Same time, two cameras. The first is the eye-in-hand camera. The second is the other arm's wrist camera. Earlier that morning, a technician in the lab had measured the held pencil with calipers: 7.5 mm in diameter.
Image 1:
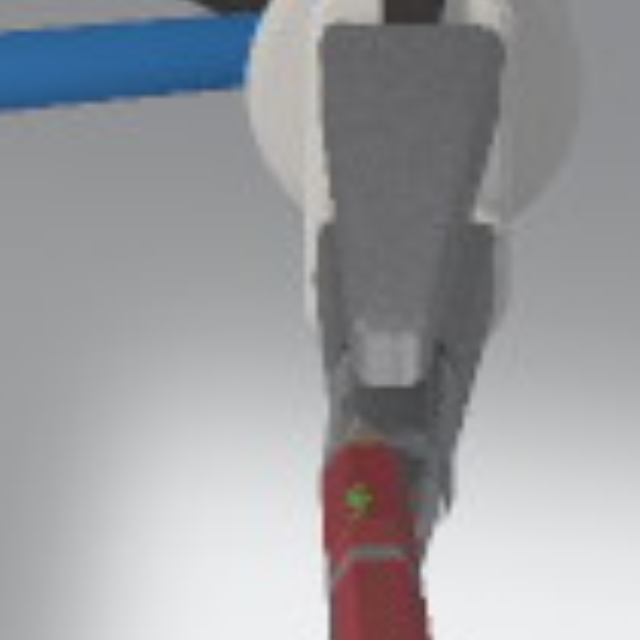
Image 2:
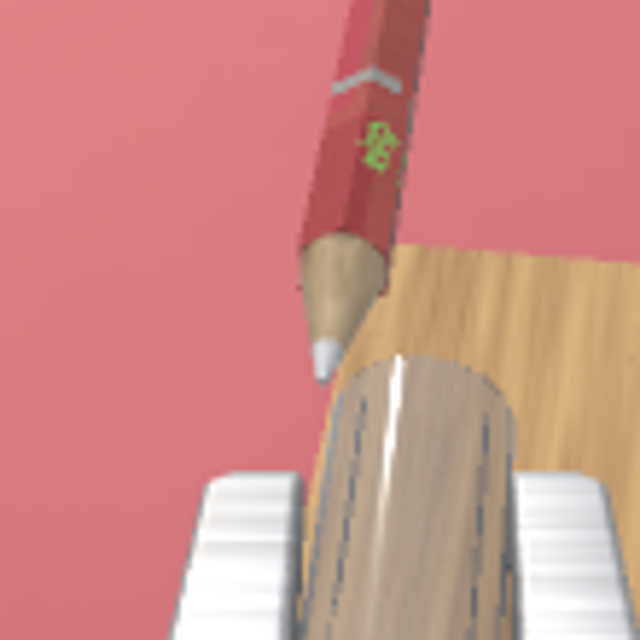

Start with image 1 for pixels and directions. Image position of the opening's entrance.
[386, 490]

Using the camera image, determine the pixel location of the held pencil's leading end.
[357, 420]

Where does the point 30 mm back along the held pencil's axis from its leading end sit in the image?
[374, 576]

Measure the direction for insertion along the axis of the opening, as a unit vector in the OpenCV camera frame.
[-0.03, -0.23, 0.97]

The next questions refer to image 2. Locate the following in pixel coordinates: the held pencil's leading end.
[322, 382]

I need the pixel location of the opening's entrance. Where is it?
[424, 420]

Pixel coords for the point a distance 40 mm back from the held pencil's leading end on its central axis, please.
[381, 60]

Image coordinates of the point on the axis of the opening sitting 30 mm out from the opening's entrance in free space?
[453, 136]

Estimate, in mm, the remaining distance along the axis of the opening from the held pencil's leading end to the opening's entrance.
0.2 mm

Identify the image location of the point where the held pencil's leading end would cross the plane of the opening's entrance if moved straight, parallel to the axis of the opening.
[322, 384]

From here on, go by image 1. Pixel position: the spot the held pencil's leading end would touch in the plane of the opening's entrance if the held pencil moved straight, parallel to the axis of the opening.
[358, 420]

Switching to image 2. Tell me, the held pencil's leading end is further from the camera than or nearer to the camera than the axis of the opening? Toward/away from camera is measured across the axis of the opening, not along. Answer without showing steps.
Nearer

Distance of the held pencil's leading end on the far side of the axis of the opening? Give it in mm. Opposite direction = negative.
-2.0

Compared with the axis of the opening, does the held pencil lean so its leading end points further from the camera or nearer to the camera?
Nearer

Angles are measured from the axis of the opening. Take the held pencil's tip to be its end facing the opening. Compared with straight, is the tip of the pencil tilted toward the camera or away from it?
The tip is tilted 5° toward the camera.

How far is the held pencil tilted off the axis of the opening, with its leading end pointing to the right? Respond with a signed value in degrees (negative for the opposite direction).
-1
